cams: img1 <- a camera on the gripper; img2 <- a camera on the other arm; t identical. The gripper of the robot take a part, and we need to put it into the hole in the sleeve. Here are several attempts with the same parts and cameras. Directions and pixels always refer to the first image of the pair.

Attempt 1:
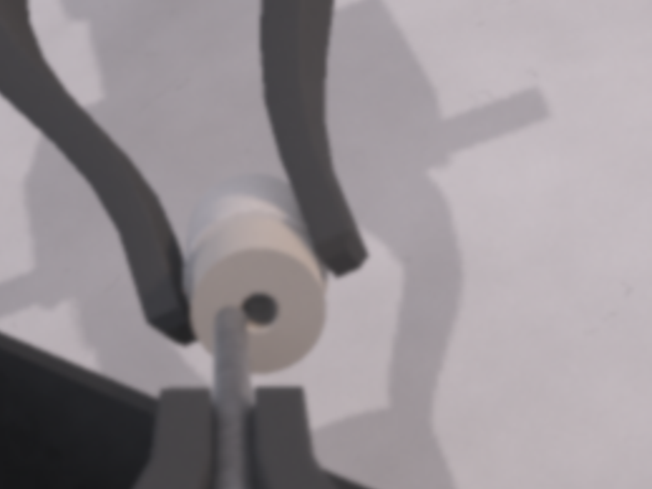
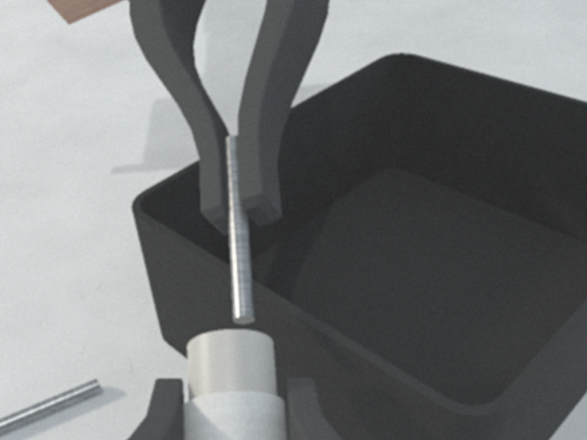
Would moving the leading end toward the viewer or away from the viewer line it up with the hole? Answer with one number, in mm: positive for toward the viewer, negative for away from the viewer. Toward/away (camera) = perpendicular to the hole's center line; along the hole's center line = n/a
-0.7

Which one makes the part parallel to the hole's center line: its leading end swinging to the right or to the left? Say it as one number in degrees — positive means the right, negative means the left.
0

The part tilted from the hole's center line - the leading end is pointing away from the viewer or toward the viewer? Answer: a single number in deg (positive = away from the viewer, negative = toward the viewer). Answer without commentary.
0
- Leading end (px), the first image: [230, 322]
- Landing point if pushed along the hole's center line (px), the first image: [230, 308]
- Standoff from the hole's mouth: 5.1 mm

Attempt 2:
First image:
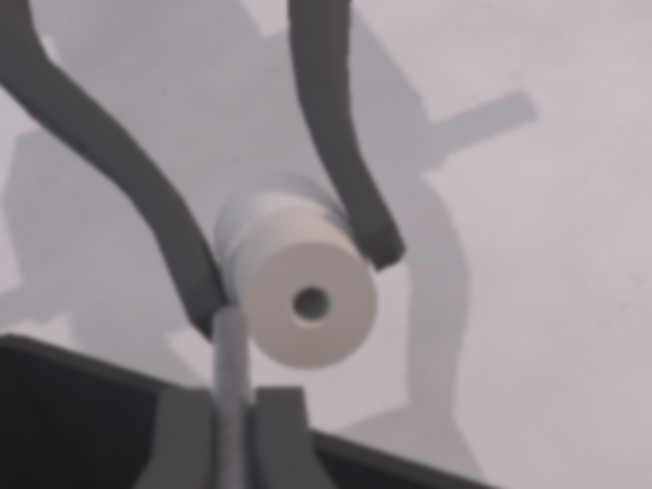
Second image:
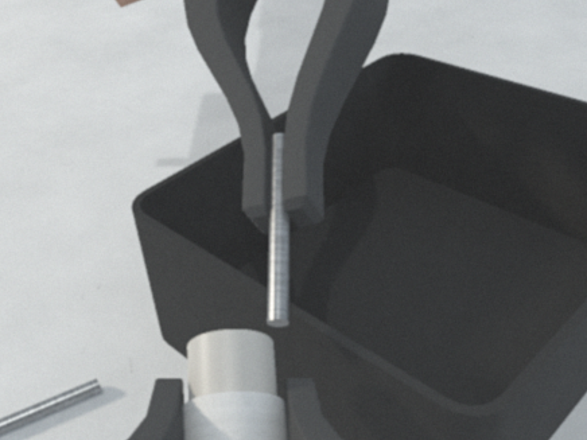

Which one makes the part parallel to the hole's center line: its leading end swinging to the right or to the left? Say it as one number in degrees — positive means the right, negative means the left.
-5
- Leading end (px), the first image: [230, 322]
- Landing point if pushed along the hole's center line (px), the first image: [228, 314]
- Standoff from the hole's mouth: 3.1 mm

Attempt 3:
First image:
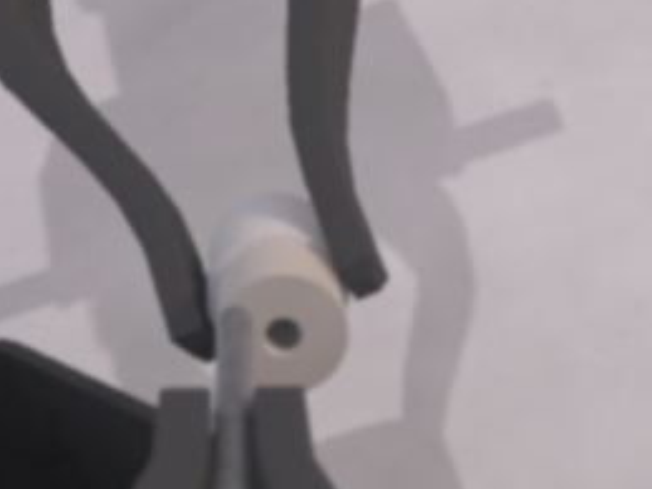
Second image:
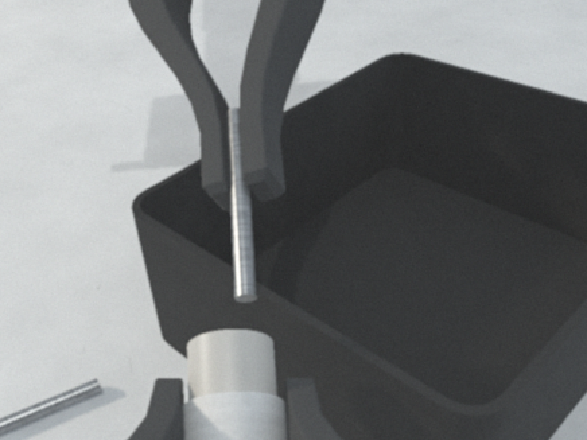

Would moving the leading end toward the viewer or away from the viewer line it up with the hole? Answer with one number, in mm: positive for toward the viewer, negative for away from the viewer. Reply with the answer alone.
-6.2

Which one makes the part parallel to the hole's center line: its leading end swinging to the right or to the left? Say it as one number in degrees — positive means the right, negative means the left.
-1

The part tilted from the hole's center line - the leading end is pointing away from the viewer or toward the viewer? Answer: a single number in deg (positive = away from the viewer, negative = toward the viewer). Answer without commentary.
+2
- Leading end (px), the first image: [235, 321]
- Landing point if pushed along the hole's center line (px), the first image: [234, 299]
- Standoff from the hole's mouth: 7.7 mm

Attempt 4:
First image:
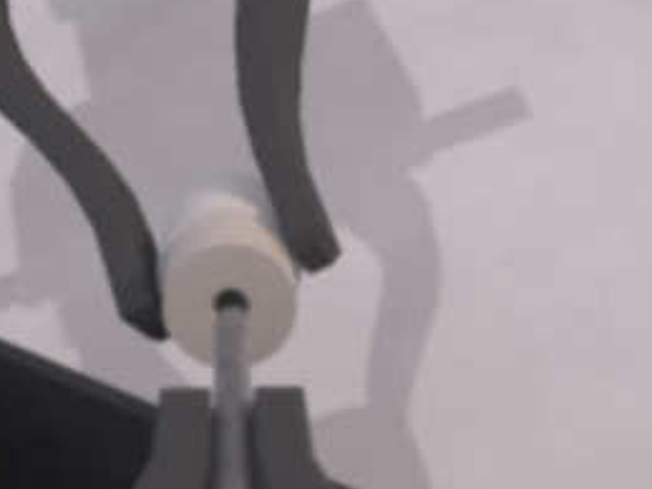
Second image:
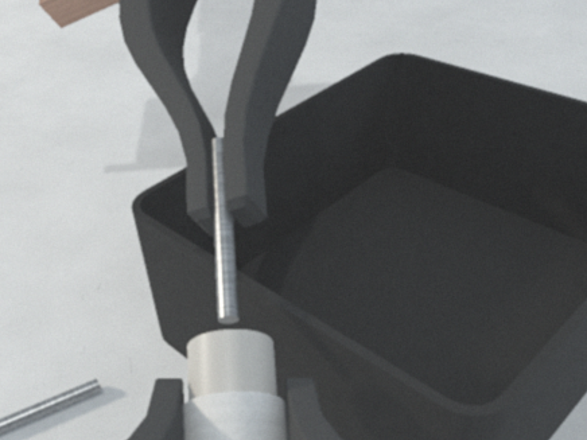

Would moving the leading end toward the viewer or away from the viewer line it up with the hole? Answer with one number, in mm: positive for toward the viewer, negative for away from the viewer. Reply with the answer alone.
-0.1

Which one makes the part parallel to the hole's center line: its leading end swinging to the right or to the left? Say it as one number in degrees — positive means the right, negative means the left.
0

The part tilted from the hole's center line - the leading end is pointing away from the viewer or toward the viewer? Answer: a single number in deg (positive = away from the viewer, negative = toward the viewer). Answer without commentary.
0
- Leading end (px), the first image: [231, 323]
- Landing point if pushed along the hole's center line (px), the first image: [231, 307]
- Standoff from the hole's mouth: 6.3 mm

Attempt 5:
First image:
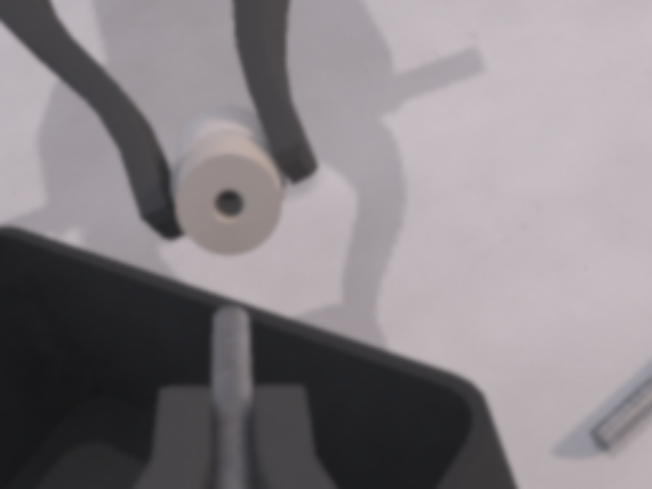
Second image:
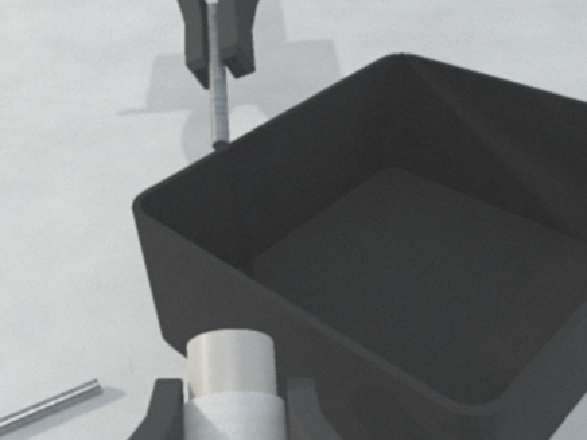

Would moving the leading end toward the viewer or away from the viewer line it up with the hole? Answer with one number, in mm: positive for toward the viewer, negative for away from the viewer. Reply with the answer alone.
0.0

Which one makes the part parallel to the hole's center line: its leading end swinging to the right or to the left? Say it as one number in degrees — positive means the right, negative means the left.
0

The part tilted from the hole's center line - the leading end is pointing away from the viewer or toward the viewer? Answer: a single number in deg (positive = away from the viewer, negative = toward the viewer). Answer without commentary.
0
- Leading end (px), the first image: [230, 322]
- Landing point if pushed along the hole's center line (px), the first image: [228, 205]
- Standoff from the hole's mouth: 55.5 mm
